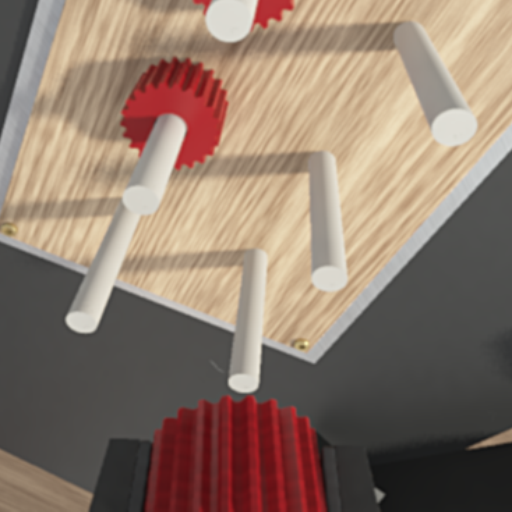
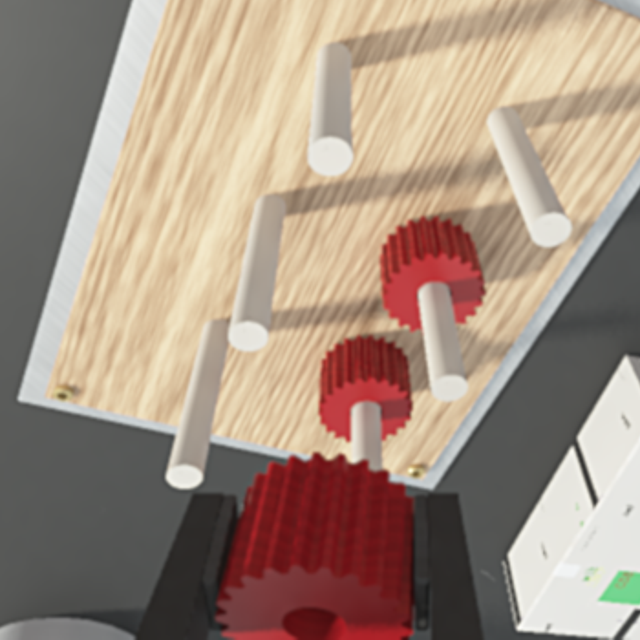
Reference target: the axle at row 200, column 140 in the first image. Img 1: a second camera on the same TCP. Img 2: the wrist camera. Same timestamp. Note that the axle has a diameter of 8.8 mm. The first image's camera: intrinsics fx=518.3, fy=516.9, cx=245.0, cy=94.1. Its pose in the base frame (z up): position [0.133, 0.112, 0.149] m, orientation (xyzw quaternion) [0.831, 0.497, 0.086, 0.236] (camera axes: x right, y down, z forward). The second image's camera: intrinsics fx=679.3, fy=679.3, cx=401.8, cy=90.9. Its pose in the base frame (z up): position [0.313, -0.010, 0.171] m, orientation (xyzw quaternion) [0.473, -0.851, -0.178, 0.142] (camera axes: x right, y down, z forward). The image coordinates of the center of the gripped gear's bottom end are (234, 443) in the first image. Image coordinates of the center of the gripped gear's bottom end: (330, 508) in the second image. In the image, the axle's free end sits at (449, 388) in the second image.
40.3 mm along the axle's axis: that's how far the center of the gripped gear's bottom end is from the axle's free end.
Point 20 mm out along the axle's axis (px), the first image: (114, 265)
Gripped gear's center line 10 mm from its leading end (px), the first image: (235, 508)
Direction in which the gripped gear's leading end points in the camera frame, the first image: [-0.03, -0.48, 0.87]
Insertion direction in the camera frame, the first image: [0.09, -0.48, 0.87]
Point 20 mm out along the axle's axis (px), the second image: (462, 465)
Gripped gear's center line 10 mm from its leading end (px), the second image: (321, 570)
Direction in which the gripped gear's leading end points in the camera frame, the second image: [0.05, -0.44, 0.90]
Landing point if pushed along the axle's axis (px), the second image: (334, 332)
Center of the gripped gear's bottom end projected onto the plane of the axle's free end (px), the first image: (252, 271)

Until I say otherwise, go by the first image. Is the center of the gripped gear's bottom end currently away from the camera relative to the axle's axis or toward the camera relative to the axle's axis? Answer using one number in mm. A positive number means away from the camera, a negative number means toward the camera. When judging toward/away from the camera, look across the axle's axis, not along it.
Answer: 14.7

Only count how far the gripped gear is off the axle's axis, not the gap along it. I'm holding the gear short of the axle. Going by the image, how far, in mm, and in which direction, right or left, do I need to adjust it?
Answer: 30.2 mm, left

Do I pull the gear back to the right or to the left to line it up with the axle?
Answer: left

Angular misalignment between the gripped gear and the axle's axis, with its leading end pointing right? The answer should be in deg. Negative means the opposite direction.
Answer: -7

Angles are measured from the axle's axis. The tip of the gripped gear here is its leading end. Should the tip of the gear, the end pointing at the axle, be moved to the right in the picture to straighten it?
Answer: Yes
